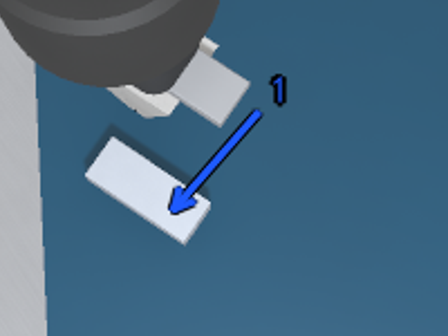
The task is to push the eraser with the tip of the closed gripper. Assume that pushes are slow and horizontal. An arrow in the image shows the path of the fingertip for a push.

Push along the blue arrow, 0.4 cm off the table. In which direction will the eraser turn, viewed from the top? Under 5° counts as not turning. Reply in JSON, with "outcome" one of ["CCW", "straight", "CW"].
{"outcome": "CW"}
